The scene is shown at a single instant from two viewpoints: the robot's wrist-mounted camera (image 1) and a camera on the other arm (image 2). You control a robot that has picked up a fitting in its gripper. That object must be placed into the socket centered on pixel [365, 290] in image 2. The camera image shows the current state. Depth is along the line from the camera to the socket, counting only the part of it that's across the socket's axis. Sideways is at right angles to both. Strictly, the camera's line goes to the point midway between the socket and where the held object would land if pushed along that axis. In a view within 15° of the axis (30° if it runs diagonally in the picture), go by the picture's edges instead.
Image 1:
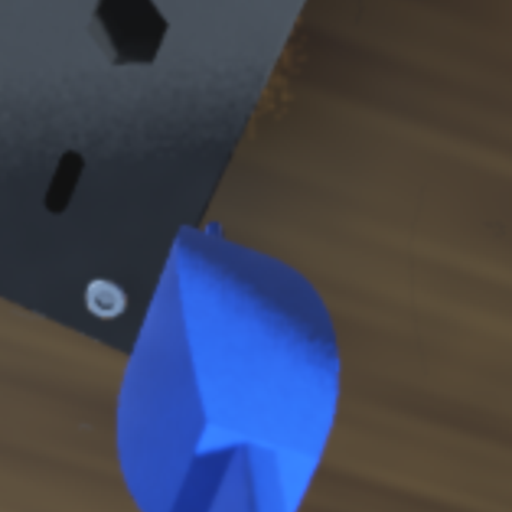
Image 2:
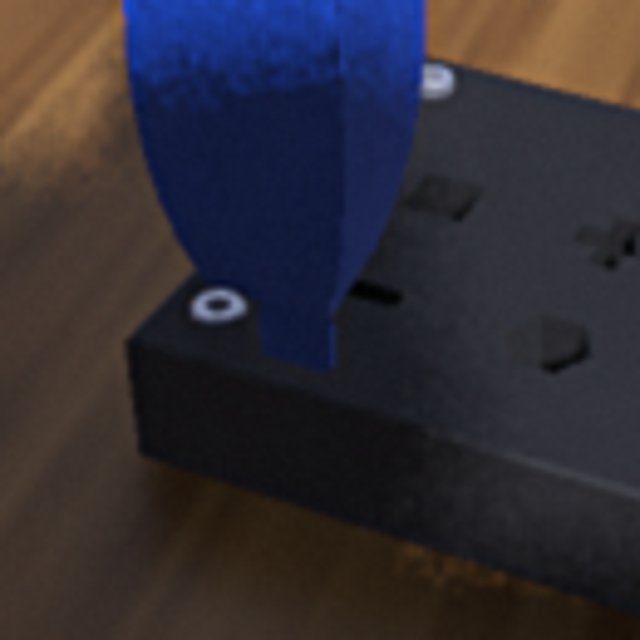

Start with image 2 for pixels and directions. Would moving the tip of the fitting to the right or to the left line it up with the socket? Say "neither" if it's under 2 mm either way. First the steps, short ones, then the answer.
Leading end at (297, 357), socket at (365, 290)
Gap along the axis ≈ 4.6 mm
Pushed straight in, it lands at (300, 402)
Its miss has a component of 70.4 px to the left
Scale that way ≈ 12.56 px/mm
Offset = 70.4 / 12.56 = 5.6 mm
=> right
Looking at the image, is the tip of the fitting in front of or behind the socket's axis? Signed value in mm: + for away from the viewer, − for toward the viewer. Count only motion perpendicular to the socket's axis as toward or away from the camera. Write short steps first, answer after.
Image 2: leading end at (297, 357), socket at (365, 290)
Image 1: leading end at (206, 248), socket at (63, 182)
Let g be the gap along the axis, d the offset away from image 2's camera, and s the offset to the right in image 2
s ≈ -5.6 mm
In image 2 it looks -4.9 mm out along the axis: 0.8 g + 0.61 d + 0.01 s = -4.9
In image 1 it looks 14.7 mm across the axis (right is positive): -0.84 d - 0.54 s = 14.7
Solving: g = 4.5 mm, d = -13.9 mm
=> -13.9
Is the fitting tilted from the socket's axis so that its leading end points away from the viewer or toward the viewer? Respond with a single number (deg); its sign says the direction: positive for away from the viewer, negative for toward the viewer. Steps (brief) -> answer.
If it were straight, the fitting would be seen about 51° from end-on
It's seen about 43° from end-on
Its tail end leans 51 - 43 = 8° toward the viewer, so its leading end points away from the viewer
=> 8
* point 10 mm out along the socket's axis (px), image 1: (46, 219)
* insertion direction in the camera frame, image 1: [-0.01, -0.58, 0.82]
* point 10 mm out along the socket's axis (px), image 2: (361, 192)
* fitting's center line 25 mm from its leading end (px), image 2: (284, 102)
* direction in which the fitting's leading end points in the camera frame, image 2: [-0.09, 0.70, 0.71]
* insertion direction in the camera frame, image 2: [-0.05, 0.79, 0.61]
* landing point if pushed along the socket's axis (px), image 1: (210, 231)
